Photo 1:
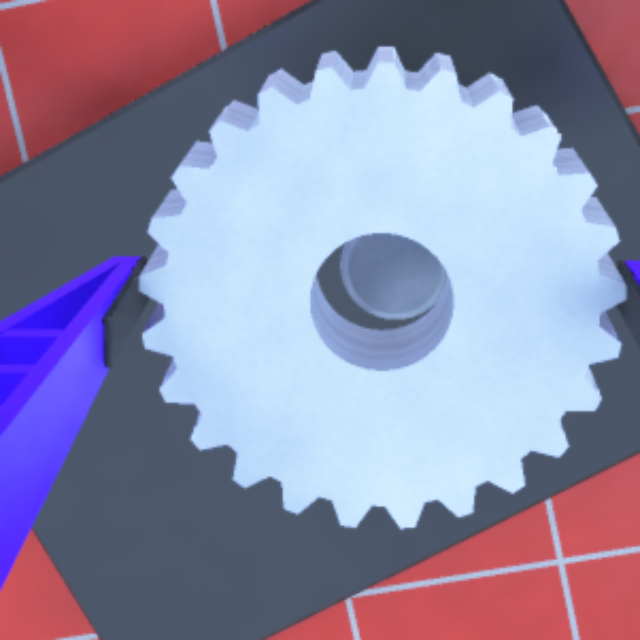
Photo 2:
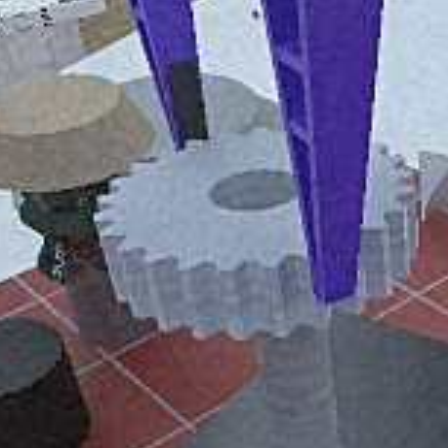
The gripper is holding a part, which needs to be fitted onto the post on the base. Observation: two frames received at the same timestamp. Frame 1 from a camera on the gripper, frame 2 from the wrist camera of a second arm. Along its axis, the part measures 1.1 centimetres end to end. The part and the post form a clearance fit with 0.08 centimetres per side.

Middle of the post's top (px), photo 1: (394, 269)
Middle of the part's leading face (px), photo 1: (382, 267)
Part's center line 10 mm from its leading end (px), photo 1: (381, 299)
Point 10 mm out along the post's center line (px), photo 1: (390, 297)
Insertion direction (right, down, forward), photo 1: [0.07, -0.13, 0.99]
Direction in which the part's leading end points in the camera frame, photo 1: [0.01, -0.15, 0.99]
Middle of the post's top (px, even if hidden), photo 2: (283, 287)
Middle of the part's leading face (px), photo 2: (265, 255)
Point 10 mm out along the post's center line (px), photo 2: (275, 232)
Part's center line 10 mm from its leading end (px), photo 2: (256, 194)
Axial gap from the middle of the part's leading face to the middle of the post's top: 7 mm
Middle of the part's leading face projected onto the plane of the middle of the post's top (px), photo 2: (272, 295)
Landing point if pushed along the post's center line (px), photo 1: (386, 247)

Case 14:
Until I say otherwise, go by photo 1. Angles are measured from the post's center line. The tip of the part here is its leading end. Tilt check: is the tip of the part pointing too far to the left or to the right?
left

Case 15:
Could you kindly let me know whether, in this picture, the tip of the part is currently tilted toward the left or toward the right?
The tip is tilted toward the left.

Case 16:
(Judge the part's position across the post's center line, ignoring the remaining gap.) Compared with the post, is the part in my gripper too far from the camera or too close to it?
It's too close to the camera.

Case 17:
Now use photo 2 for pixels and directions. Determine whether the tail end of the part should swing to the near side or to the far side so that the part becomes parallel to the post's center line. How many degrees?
3 degrees to the near side

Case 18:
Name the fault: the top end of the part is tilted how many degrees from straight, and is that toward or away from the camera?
3 degrees away from the camera
